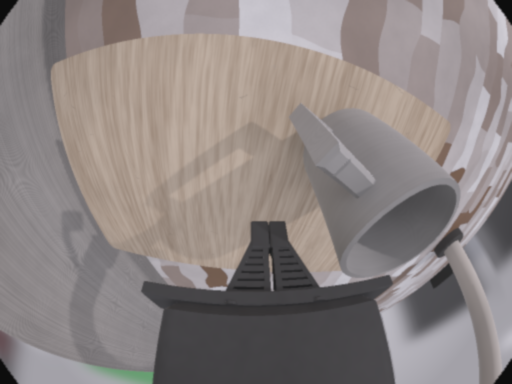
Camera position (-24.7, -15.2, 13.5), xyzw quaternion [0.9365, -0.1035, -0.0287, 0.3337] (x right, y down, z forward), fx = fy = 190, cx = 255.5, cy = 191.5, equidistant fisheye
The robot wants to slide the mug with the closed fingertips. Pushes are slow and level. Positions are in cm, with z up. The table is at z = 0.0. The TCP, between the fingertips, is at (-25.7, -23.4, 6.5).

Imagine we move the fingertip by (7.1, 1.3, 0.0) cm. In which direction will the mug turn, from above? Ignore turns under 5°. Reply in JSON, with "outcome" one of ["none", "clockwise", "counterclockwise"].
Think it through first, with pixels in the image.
The push goes from (267, 226) to (385, 187).
In the image, it goes mostly right.
The center of mass is at (364, 176). Projected to the push's height, it's at (381, 199).
The push's line passes above the center of mass.
Pushing right, above the center of mass, turns it clockwise.
Answer: {"outcome": "clockwise"}

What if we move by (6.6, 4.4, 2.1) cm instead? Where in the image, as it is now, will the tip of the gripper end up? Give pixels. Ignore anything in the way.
(414, 161)

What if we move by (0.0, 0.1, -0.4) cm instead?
(267, 219)

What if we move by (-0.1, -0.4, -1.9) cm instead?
(265, 209)

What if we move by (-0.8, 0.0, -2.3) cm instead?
(253, 201)
